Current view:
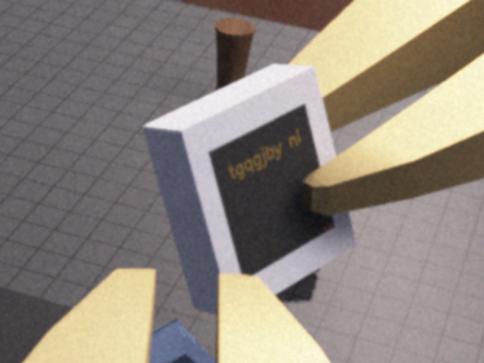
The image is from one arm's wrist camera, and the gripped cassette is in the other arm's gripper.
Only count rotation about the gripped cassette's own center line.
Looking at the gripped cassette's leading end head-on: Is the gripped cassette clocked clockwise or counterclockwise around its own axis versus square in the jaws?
counterclockwise
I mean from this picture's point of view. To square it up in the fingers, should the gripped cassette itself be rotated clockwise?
yes
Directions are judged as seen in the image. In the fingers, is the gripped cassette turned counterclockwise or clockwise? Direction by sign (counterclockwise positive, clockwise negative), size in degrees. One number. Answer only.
22
